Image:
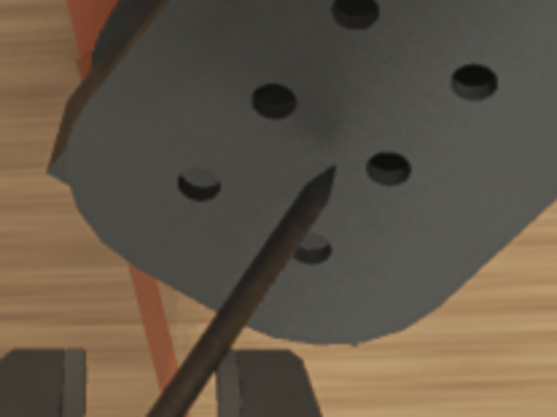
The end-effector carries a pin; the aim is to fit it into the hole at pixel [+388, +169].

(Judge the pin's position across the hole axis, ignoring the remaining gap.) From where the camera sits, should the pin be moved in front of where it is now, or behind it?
behind
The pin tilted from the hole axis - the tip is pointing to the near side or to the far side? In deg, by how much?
near side, 4°
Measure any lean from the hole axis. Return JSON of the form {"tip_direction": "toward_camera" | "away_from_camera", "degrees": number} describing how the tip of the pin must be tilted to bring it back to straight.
{"tip_direction": "away_from_camera", "degrees": 4}
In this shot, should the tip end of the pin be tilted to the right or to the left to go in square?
It should be tilted to the left.
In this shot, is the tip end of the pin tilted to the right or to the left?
It's tilted to the right.
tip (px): (335, 166)
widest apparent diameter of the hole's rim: 46 px
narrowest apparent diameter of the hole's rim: 34 px
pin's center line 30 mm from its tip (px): (187, 384)
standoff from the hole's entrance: 1.6 mm
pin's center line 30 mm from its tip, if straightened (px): (322, 403)
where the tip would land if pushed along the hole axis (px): (335, 155)
